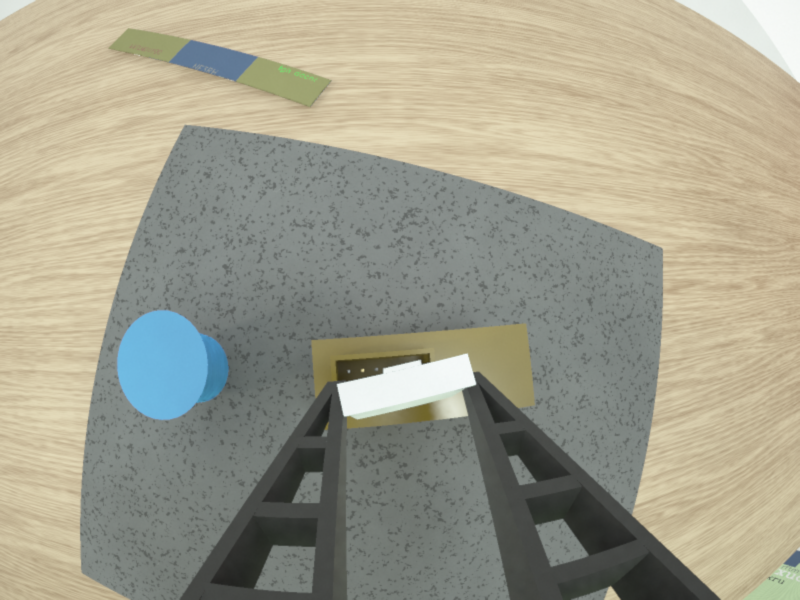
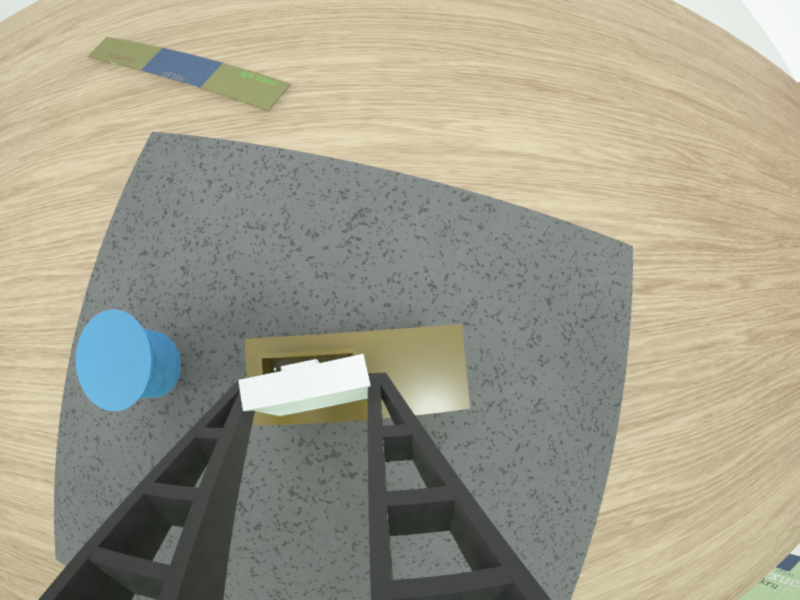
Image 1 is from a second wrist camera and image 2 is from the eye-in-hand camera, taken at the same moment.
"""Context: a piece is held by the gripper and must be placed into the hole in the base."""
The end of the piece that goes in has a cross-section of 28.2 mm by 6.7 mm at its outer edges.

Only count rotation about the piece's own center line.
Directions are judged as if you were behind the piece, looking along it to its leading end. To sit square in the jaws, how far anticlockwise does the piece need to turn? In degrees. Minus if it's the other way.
-10

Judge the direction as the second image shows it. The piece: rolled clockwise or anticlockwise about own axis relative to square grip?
Anticlockwise

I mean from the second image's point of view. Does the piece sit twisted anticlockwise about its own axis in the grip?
Yes

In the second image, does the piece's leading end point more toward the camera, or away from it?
Away

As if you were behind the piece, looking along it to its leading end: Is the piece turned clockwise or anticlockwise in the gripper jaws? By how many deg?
10° anticlockwise
